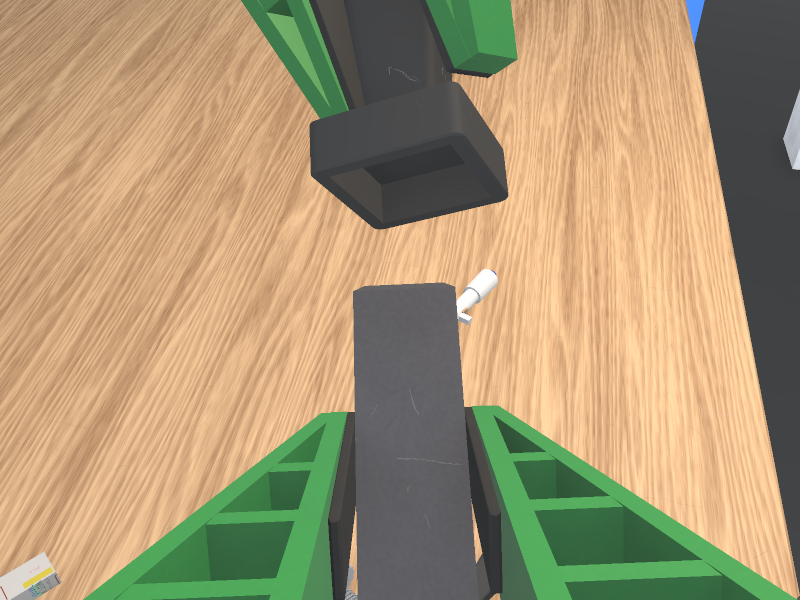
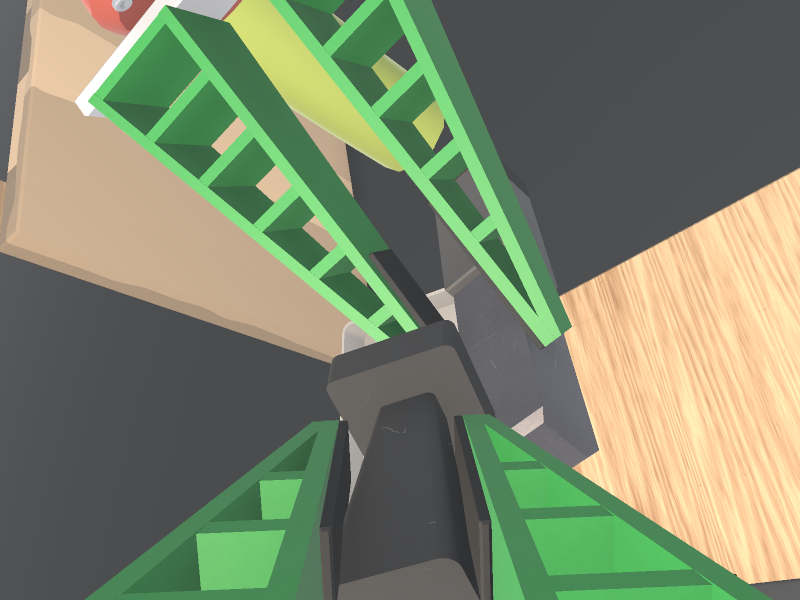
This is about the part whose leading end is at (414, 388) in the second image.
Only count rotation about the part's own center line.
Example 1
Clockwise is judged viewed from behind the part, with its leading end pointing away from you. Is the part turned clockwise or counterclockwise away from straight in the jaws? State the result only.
counterclockwise

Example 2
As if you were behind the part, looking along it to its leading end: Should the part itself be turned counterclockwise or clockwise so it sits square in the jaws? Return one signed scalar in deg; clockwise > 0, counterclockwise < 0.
21.0

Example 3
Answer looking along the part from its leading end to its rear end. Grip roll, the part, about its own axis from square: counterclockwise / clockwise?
clockwise

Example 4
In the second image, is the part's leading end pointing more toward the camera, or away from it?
away
